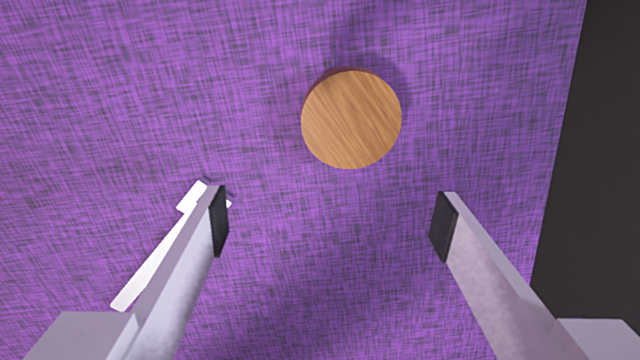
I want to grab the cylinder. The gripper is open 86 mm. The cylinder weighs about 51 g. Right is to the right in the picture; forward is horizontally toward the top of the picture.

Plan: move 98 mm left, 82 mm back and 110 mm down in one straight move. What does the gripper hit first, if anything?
Nothing
